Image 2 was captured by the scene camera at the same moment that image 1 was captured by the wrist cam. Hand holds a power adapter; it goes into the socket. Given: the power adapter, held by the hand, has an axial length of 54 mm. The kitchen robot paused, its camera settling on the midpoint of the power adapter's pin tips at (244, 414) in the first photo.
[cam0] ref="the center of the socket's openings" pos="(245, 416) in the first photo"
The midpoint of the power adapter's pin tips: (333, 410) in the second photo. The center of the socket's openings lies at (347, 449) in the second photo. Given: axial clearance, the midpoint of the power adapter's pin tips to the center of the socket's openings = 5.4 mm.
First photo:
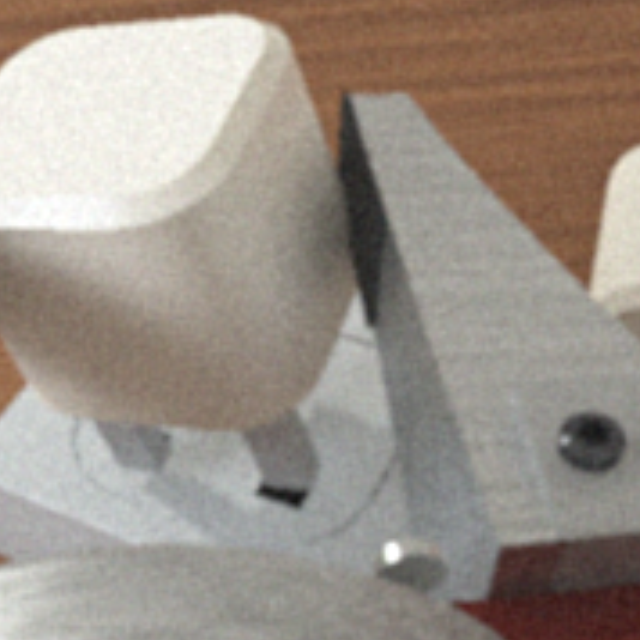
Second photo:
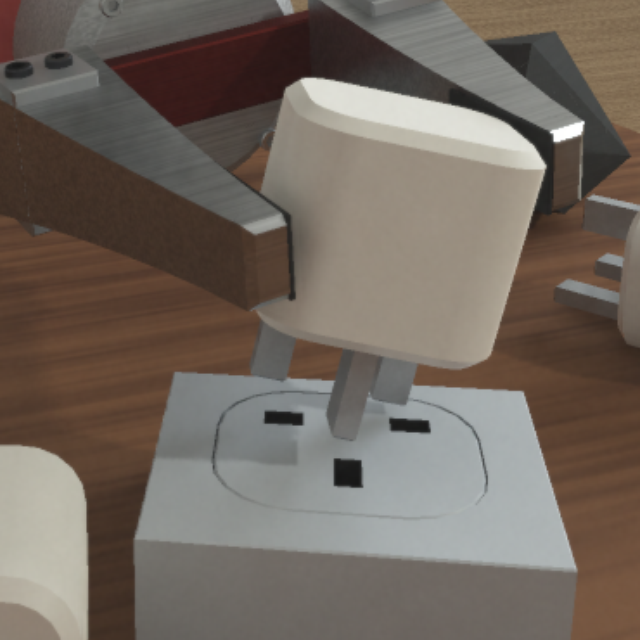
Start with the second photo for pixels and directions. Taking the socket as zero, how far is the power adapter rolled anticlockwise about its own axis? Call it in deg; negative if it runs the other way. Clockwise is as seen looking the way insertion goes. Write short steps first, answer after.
Across its tip, its midline runs from (253, 393) to (413, 426)
Matched to the socket, that would run from (253, 389) to (415, 430)
So it's rolled about 7° anticlockwise
Answer: 7
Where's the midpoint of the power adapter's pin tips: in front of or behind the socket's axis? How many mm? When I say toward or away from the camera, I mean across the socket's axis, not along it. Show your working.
The second photo: tip at (333, 410), socket at (347, 449)
The first photo: tip at (244, 414), socket at (245, 416)
Let g be the gap along the axis, d the offset away from the second photo's camera, and s the offset to the right in the second photo
s ≈ -2.5 mm
In the second photo it looks 6.4 mm out along the axis: 0.86 g + 0.5 d = 6.4
In the first photo it looks 0.2 mm out along the axis: 0.66 g - 0.61 d + 0.44 s = 0.2
Solving: g = 5.3 mm, d = 3.6 mm
Answer: 3.6 mm behind
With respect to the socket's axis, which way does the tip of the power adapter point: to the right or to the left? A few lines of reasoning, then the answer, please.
Tip at (333, 410)
50 mm back along its center line: (407, 133)
If it were straight, that would be at (344, 131)
The difference has a component of 63.8 px to the right
At about 6.3 px/mm, that's 63.8 / 6.3 = 10.1 mm
Its top leans asin(10.1 / 50) = 12° that way, so its tip points to the left
Answer: Left
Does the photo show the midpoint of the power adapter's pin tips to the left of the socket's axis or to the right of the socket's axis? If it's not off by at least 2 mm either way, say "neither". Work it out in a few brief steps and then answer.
Tip at (333, 410), socket at (347, 449)
Gap along the axis ≈ 5.4 mm
Pushed straight in, it lands at (332, 437)
Its miss has a component of 15.0 px to the left
Scale that way ≈ 5.91 px/mm
Offset = 15.0 / 5.91 = 2.5 mm
Answer: Left
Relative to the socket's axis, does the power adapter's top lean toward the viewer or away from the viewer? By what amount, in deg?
6° away
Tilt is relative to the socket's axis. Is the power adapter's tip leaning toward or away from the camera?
It's leaning toward the camera.
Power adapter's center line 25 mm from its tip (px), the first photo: (182, 285)
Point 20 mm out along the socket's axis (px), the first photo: (231, 316)
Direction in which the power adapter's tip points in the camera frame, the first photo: [0.38, 0.78, 0.49]
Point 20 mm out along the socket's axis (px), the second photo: (351, 342)
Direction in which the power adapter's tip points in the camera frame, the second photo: [-0.20, 0.95, 0.24]
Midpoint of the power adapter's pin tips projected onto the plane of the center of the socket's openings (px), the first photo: (248, 439)
